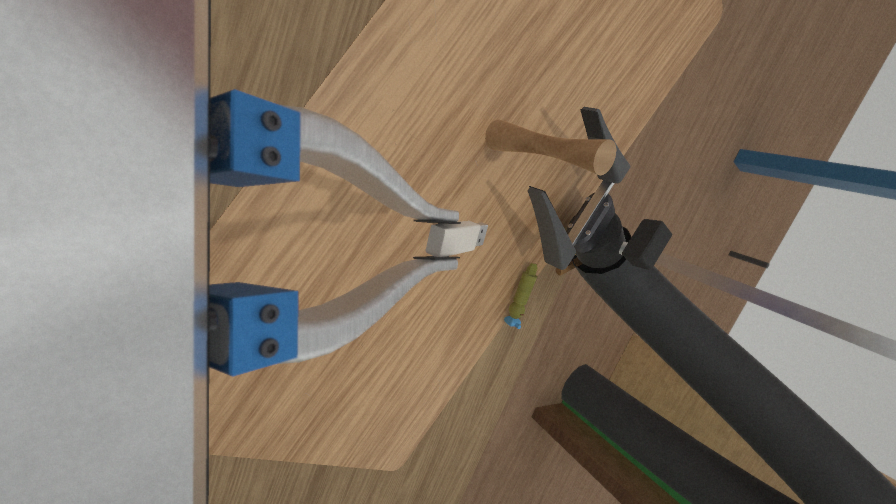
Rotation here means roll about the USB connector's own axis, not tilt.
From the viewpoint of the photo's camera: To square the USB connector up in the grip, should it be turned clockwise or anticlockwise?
anticlockwise

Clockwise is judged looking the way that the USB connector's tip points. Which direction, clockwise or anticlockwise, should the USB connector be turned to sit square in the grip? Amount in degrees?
anticlockwise, 18.5 degrees
